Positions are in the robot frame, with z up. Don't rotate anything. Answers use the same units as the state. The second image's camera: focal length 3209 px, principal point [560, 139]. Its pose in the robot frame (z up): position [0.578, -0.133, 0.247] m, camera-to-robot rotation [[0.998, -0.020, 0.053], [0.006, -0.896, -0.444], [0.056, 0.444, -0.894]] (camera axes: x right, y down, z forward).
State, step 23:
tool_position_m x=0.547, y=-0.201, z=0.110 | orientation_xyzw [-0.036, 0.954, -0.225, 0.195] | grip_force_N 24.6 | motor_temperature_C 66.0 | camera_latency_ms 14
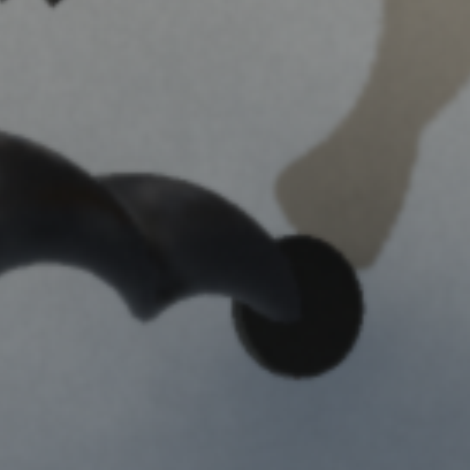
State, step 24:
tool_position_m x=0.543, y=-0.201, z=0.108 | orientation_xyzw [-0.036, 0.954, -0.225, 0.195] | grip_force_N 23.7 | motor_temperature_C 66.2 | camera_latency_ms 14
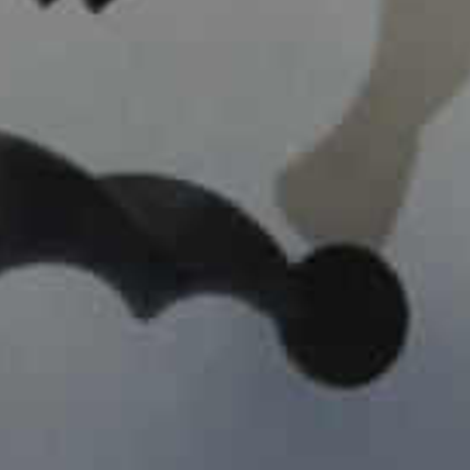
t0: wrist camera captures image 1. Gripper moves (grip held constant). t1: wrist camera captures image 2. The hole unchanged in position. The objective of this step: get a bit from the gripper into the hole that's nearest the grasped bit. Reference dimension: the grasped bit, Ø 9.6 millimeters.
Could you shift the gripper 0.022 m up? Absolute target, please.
x=0.543, y=-0.201, z=0.130
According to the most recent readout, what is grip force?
23.7 N
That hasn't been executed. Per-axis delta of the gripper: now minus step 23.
x=-0.004, y=0.000, z=-0.002
